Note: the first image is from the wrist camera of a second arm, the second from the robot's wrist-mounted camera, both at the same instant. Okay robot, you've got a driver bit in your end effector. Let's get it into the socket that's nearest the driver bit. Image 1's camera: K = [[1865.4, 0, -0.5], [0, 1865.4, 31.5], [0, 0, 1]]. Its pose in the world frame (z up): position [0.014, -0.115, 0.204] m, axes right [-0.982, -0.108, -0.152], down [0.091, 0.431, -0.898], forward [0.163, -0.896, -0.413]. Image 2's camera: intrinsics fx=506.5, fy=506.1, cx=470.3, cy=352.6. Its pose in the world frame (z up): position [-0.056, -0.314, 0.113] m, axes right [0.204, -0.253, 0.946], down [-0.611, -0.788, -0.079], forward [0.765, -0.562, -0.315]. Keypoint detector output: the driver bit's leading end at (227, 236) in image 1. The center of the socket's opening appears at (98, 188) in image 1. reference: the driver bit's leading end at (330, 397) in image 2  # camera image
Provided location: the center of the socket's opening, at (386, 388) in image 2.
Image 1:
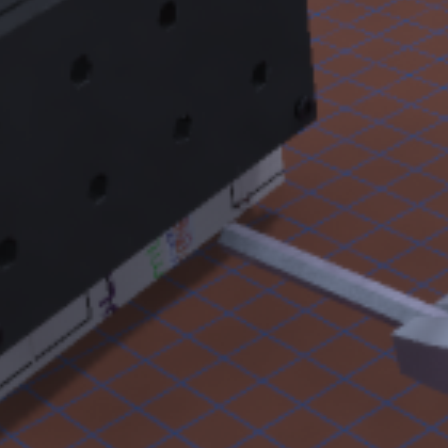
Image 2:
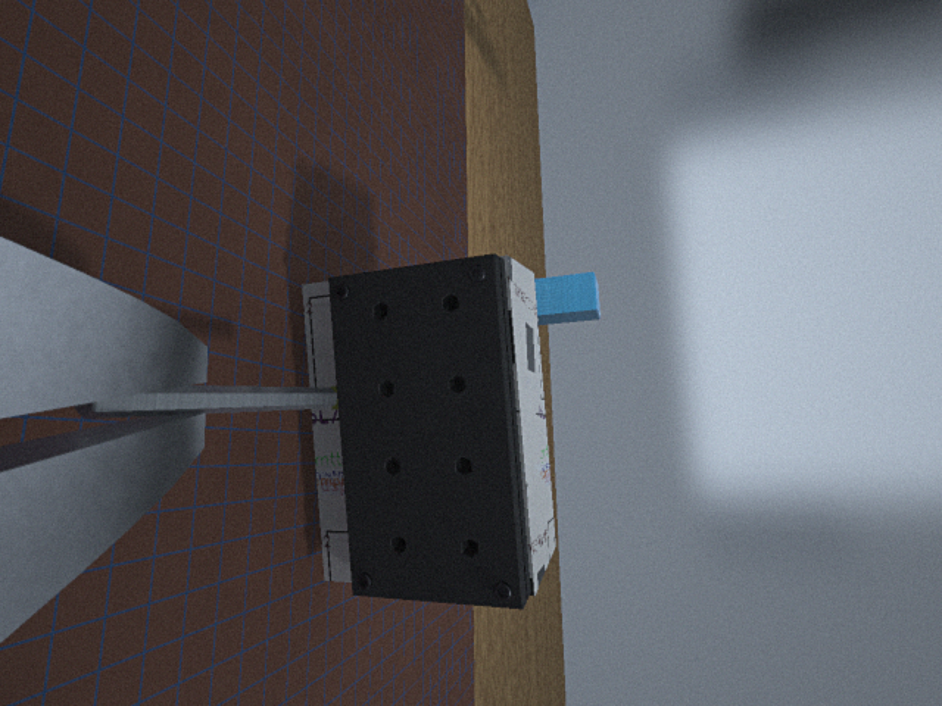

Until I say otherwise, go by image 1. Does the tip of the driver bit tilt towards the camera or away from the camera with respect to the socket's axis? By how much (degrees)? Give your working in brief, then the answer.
Tip at (227, 236)
30 mm back along its center line: (368, 297)
If it were straight, that would be at (377, 285)
The difference has a component of 5.2 px towards the camera
At about 3.13 px/mm, that's 5.2 / 3.13 = 1.7 mm
Its rear end leans asin(1.7 / 30) = 3° that way, so its tip points away from the camera
Answer: 3° away

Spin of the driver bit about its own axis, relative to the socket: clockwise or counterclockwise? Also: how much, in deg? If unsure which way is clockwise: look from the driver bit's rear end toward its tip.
8° clockwise

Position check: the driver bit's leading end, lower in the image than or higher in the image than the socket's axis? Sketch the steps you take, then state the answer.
Tip at (227, 236), socket at (98, 188)
Gap along the axis ≈ 28.7 mm
Pushed straight in, it lands at (99, 195)
Its miss has a component of 5.8 px down in the image
Scale that way ≈ 5.56 px/mm
Offset = 5.8 / 5.56 = 1.0 mm
Answer: Lower
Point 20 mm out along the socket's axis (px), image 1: (186, 216)
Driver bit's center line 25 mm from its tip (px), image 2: (260, 398)
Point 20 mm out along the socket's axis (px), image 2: (352, 394)
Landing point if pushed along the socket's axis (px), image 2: (382, 388)
